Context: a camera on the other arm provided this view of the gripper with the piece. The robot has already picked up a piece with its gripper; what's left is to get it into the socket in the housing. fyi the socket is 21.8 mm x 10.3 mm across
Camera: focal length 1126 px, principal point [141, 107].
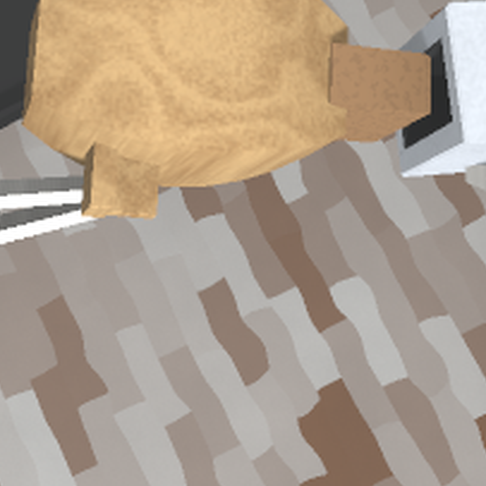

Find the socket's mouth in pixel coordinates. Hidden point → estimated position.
[421, 97]
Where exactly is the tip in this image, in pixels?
[401, 101]
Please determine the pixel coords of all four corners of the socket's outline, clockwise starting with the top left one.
[395, 78], [440, 40], [451, 119], [404, 147]
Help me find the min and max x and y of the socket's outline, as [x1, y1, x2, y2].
[395, 40, 451, 147]
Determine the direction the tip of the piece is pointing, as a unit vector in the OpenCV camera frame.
[0.98, 0.10, 0.16]
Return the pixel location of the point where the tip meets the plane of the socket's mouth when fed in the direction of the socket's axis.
[416, 100]
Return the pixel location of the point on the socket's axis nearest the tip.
[406, 98]
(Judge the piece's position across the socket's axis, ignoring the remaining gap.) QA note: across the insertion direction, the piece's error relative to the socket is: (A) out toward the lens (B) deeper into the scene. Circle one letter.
B
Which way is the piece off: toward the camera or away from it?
Away from the camera, 2 mm.
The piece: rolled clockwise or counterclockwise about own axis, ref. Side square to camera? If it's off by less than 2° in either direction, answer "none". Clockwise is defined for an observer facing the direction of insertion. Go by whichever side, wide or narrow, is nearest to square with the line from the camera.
counterclockwise
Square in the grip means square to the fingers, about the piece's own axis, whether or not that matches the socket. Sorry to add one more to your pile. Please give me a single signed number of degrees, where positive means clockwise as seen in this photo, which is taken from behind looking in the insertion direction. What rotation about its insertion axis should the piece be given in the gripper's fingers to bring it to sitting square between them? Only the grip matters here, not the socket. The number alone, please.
26
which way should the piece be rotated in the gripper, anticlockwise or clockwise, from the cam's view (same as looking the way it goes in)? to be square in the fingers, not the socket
clockwise
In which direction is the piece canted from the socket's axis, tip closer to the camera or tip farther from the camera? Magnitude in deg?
6° farther
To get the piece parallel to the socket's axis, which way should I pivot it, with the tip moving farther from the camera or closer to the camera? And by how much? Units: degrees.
6° closer
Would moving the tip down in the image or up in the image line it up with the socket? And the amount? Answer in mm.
0 mm
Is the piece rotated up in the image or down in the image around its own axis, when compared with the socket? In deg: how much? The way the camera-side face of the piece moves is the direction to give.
2° up
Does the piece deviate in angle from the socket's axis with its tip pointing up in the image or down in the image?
down
